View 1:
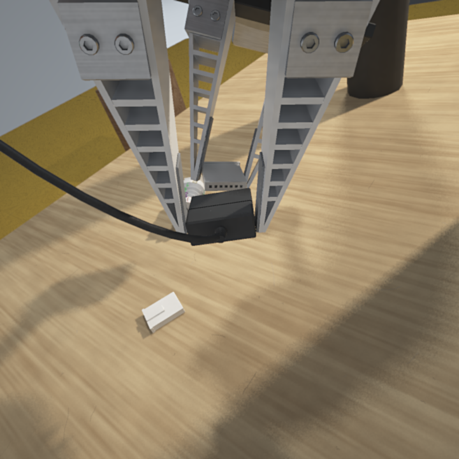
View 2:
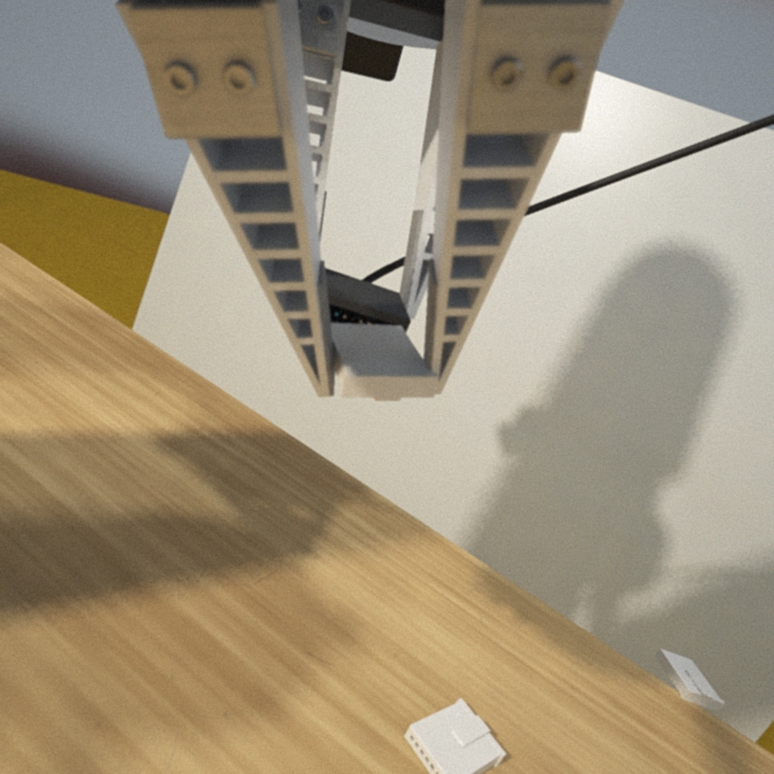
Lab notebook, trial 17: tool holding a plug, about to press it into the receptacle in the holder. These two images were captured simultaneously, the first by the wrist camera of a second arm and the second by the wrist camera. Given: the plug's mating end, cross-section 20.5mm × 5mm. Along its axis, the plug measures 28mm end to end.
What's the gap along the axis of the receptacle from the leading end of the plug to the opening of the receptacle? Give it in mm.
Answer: 12.4 mm
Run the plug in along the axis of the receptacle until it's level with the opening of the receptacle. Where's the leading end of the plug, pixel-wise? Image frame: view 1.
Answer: (225, 198)
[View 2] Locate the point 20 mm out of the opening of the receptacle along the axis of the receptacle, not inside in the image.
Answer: (368, 353)
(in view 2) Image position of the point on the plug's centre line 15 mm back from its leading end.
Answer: (376, 359)
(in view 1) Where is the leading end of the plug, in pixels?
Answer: (226, 186)
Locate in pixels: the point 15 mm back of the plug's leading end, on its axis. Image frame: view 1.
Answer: (222, 175)
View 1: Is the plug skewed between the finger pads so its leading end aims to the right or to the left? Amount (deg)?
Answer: 14° right
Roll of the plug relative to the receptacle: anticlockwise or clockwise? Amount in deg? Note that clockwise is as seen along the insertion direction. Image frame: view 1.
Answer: 13° anticlockwise
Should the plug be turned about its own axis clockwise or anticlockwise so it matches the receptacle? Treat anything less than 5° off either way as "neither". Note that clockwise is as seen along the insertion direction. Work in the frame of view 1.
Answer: clockwise
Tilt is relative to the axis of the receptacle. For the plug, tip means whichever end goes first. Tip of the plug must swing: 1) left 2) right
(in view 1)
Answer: 1
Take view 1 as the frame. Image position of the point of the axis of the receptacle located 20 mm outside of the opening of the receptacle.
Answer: (223, 184)
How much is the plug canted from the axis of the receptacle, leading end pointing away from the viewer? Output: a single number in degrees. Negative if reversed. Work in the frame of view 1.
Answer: -2
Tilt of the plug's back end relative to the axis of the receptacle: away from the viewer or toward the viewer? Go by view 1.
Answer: away
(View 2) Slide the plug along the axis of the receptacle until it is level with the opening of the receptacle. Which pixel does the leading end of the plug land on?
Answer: (358, 315)
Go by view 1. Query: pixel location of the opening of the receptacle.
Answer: (222, 202)
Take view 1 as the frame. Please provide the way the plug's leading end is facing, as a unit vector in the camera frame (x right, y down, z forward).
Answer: [0.13, 0.51, -0.85]
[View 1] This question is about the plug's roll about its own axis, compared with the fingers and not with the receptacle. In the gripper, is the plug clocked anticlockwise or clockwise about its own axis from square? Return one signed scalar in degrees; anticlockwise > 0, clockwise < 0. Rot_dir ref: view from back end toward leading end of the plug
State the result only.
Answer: -10
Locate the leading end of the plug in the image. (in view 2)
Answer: (362, 332)
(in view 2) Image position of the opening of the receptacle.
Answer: (361, 323)
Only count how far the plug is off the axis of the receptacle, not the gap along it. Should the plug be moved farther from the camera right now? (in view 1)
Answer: Yes
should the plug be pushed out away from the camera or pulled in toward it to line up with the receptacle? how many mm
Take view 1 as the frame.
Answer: pushed out away from the camera, 2.6 mm
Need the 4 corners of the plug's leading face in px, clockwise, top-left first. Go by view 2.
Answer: (325, 322), (400, 325), (397, 342), (323, 339)
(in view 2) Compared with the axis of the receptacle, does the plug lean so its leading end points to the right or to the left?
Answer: left
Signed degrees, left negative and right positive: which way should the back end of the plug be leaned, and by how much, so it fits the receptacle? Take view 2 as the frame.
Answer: -7°
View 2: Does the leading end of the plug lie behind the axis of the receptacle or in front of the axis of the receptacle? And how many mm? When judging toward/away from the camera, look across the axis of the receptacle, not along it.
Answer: 2.8 mm in front
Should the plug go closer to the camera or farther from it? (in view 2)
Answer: Farther
